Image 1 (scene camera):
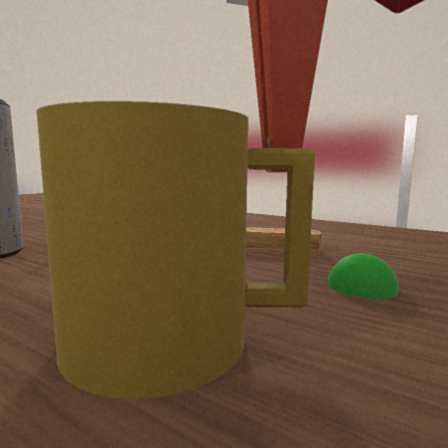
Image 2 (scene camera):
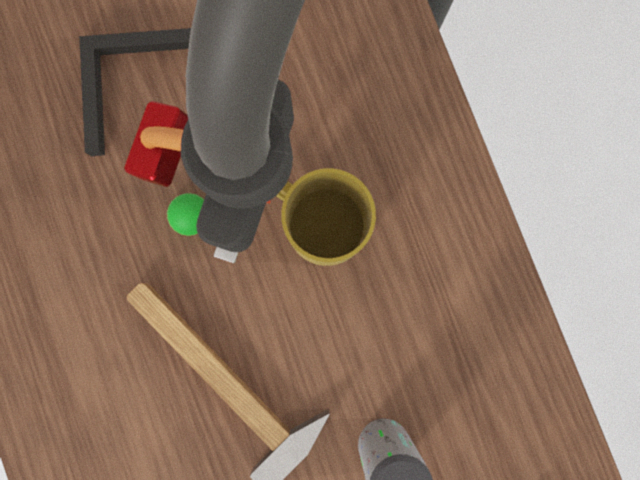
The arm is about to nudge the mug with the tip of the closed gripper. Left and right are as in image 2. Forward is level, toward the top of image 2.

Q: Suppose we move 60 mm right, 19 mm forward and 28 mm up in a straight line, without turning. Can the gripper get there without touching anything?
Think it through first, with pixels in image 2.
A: Path of the gripper's tip: [265, 196] to [330, 170]
Height above the table: 78 mm to 107 mm
After 4 mm, a finger hits the mug at [277, 189].
Answer: No
